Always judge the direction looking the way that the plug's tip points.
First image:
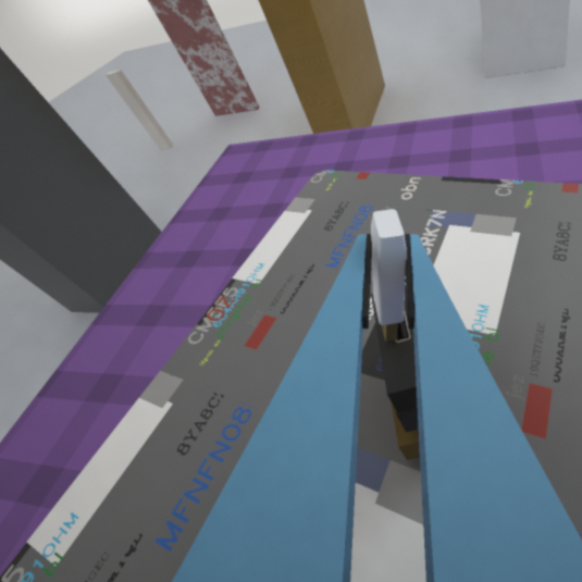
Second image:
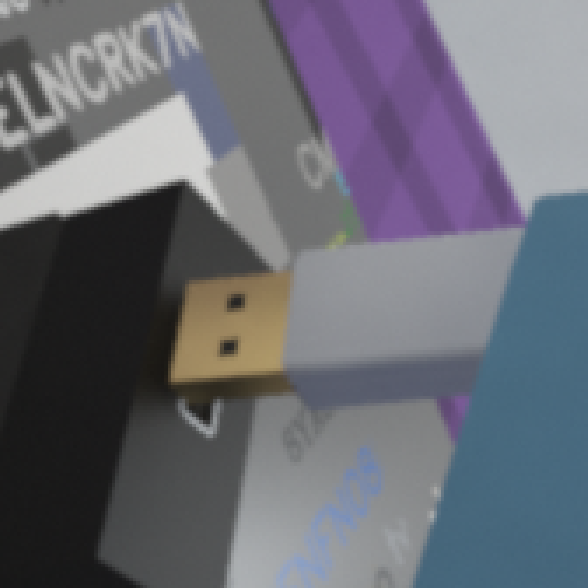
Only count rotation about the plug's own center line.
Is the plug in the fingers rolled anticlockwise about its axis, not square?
yes

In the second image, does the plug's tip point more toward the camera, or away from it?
away

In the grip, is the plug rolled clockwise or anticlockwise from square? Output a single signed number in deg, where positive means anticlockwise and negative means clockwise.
11
